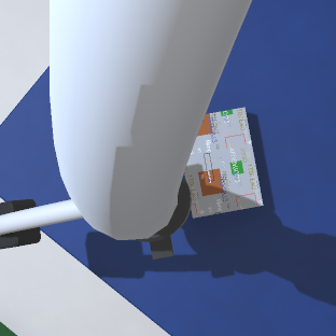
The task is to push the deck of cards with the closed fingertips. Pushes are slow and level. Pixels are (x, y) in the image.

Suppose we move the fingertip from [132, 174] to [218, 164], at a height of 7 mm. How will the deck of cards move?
It slides along with almost no turn.
